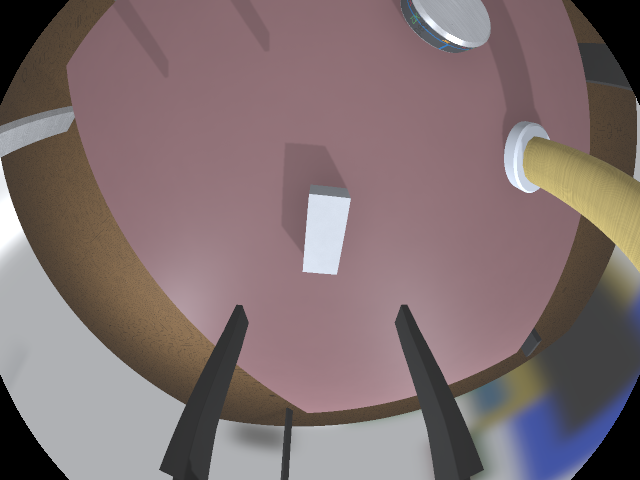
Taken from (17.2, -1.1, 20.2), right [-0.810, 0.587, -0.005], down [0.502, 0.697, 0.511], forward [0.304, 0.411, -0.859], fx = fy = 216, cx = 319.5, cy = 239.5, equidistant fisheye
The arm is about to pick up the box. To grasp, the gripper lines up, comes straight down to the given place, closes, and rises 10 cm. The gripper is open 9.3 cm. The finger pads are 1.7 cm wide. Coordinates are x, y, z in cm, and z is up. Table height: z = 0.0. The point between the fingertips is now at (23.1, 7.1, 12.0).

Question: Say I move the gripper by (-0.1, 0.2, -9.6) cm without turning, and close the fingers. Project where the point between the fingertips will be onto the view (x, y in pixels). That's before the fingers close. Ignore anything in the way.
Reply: (323, 237)

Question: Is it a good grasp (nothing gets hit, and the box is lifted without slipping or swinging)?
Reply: Yes.

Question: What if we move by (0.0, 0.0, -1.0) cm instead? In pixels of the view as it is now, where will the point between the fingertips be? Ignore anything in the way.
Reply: (321, 305)

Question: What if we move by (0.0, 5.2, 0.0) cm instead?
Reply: (362, 350)

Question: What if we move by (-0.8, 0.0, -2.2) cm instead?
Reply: (331, 286)

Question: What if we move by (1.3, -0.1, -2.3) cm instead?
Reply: (306, 297)
